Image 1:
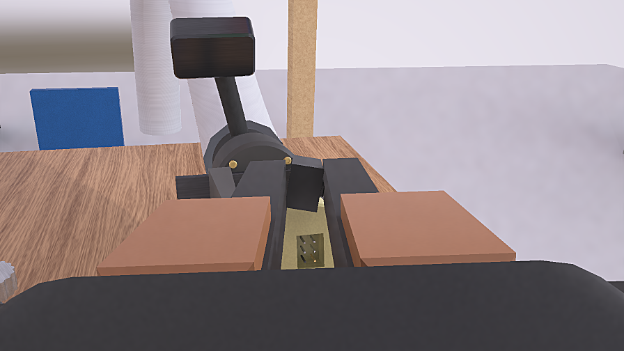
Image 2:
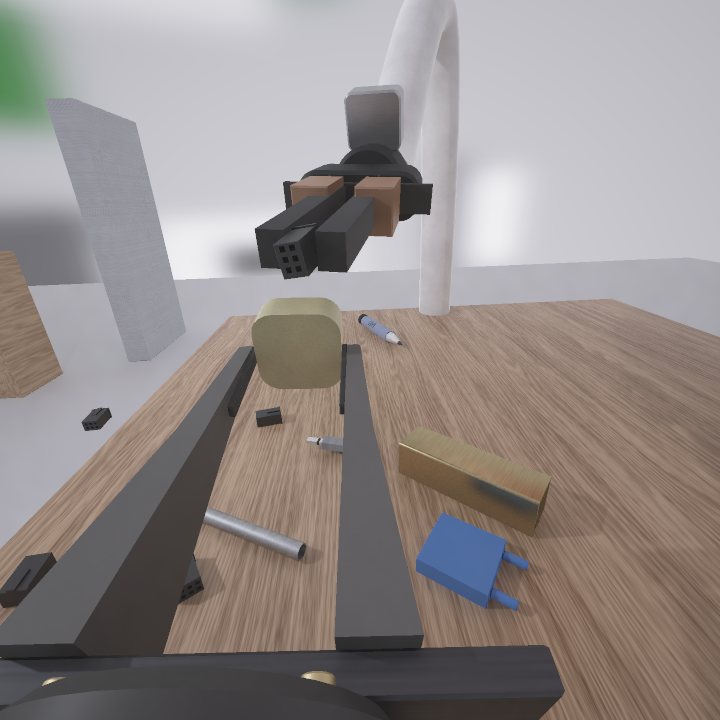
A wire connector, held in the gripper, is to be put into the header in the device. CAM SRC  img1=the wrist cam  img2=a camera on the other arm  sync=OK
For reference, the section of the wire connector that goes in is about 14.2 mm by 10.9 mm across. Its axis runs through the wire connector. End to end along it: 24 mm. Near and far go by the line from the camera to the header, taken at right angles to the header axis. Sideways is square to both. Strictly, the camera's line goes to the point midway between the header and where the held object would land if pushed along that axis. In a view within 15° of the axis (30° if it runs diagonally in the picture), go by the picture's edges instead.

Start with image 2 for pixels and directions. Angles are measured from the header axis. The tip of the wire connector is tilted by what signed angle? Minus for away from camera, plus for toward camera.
-5°
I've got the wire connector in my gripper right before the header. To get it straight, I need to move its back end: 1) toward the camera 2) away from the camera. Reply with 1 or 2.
2
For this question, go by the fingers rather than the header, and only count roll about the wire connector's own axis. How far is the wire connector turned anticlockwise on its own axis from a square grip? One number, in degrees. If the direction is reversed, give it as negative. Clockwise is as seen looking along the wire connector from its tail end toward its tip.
-11
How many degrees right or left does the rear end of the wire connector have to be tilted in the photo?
11° left.
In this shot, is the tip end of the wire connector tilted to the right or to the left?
It's tilted to the left.
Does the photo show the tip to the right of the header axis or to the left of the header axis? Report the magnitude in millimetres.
10.6 mm left
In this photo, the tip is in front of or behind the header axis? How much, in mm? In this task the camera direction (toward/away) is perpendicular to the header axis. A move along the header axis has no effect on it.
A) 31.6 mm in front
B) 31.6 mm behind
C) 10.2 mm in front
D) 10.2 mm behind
A
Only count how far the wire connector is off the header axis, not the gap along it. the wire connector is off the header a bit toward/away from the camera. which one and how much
toward, 31.6 mm
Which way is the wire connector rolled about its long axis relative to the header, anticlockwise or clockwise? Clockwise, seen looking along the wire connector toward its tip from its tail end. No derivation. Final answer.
clockwise
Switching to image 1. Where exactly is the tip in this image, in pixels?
(304, 174)
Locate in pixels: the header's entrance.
(310, 251)
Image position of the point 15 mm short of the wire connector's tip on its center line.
(304, 182)
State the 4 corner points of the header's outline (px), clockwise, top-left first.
(296, 235), (323, 233), (324, 266), (297, 269)
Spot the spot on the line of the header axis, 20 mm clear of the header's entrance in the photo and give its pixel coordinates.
(322, 269)
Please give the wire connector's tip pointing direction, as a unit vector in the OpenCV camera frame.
[-0.02, -0.20, 0.98]
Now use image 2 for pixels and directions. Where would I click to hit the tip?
(290, 261)
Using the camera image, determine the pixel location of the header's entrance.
(293, 339)
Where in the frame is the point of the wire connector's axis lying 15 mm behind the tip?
(303, 249)
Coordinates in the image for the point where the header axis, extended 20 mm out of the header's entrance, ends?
(299, 317)
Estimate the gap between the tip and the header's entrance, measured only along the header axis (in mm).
3.7
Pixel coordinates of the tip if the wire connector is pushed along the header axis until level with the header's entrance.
(289, 264)
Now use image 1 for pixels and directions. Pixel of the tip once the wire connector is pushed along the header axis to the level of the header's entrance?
(302, 172)
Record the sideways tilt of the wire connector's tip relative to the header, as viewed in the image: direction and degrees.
Right, 12°
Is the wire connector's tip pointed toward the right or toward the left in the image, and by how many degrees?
Toward the right, 12°
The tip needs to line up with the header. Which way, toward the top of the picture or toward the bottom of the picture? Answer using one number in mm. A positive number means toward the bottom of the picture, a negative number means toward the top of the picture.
+33.2
